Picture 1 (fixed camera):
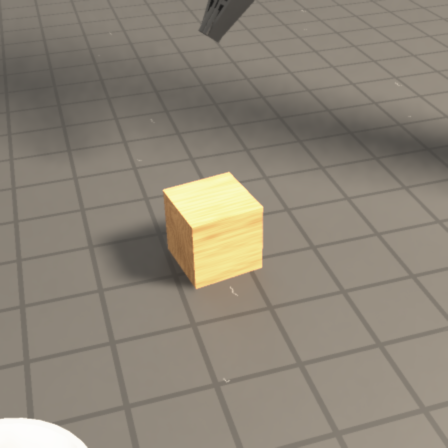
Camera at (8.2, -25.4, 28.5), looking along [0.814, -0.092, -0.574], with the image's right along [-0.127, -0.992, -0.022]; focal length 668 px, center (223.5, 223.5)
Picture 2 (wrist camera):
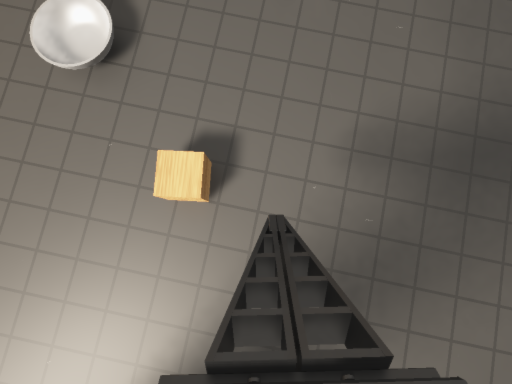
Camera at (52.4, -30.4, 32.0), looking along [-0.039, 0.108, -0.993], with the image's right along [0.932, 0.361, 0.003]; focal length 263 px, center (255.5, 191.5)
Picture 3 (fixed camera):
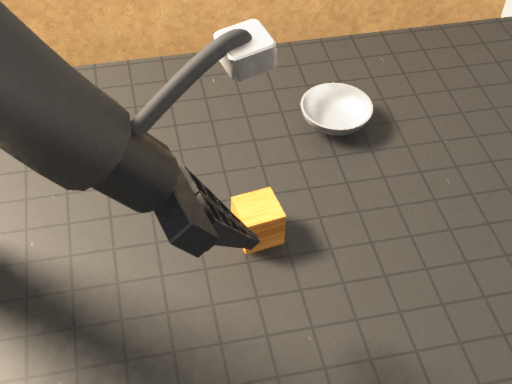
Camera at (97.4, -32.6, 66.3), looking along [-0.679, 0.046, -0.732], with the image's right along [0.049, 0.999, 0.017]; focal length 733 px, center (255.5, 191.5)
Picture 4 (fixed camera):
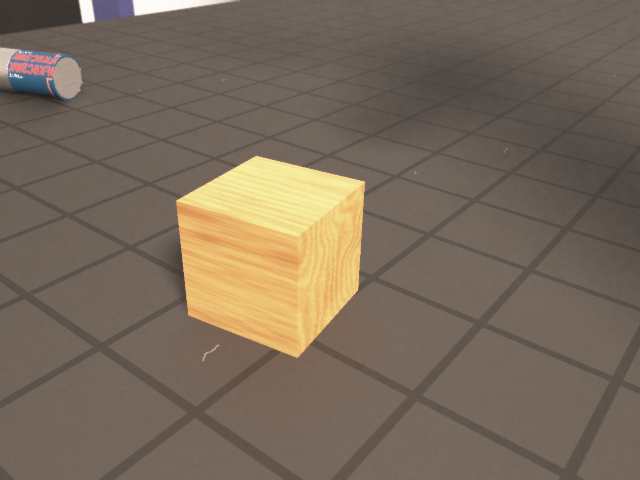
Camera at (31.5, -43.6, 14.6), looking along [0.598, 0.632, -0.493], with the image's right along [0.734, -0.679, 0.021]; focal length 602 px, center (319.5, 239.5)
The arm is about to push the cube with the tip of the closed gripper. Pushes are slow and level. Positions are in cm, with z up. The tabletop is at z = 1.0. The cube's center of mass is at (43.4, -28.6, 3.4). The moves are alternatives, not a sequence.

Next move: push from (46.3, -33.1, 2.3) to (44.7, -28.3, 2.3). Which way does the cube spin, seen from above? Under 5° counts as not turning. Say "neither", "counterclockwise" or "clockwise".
counterclockwise

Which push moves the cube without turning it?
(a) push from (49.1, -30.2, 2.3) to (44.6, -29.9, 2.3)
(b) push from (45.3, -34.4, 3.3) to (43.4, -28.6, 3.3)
(b)

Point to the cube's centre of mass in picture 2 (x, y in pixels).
(185, 177)
